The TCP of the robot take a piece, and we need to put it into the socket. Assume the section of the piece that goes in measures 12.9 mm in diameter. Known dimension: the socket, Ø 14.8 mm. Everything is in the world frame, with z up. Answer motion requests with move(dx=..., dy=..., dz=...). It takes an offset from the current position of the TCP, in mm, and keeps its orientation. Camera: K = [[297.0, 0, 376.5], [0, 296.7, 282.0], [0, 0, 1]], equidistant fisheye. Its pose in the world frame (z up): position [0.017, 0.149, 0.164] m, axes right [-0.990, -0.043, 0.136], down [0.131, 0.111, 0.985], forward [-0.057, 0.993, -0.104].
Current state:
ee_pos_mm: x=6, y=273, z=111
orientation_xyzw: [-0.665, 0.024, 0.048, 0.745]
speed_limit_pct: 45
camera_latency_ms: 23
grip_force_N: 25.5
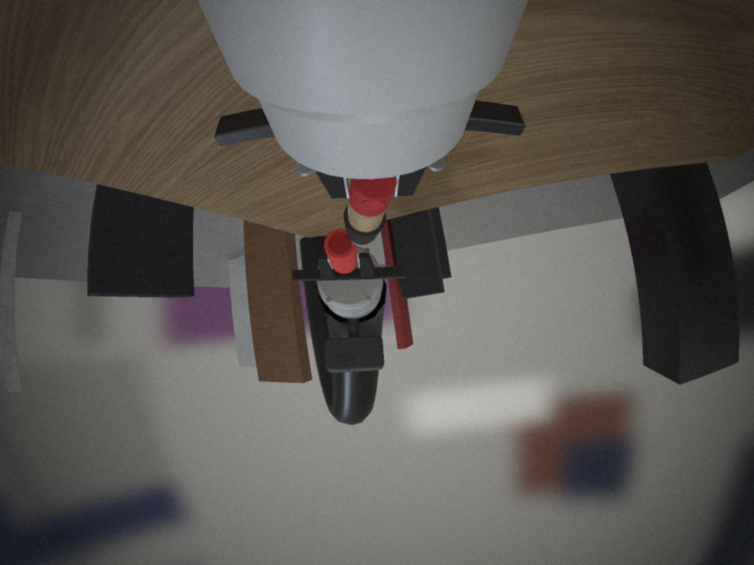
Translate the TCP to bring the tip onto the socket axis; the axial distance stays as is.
move(dx=13, dy=0, dz=1)
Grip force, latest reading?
25.5 N
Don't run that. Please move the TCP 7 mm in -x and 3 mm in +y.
move(dx=-7, dy=3, dz=0)
